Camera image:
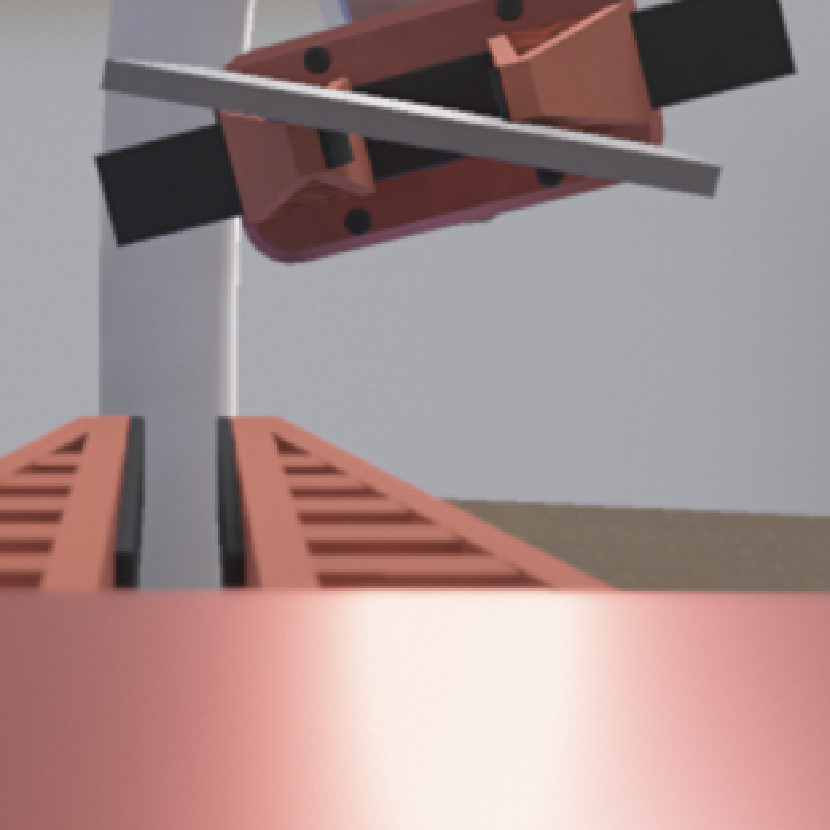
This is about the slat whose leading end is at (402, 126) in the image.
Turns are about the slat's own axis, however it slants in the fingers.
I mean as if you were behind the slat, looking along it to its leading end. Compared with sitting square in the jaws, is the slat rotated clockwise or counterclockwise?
Counterclockwise
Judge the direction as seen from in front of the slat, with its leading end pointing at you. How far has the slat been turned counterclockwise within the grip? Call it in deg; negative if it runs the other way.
-25
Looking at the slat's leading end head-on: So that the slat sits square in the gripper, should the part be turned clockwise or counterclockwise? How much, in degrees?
25° counterclockwise
